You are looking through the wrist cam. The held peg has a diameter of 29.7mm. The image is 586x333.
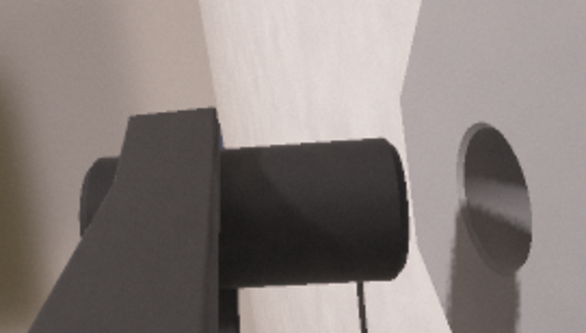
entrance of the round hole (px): [490, 199]
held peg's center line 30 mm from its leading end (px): [252, 217]
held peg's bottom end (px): [396, 208]
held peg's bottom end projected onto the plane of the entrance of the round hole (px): [486, 192]
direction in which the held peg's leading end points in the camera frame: [0.99, -0.06, -0.09]
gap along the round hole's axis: 19 mm
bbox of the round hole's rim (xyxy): [458, 128, 528, 271]
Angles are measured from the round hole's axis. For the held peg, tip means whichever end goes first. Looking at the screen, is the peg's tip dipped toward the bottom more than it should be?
Yes
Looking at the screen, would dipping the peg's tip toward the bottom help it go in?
No
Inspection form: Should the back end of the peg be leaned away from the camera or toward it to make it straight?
The back end should be leaned 6° toward the camera.
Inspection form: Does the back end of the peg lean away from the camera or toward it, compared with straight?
The back end leans 6° away from the camera.
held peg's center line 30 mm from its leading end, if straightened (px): [254, 233]
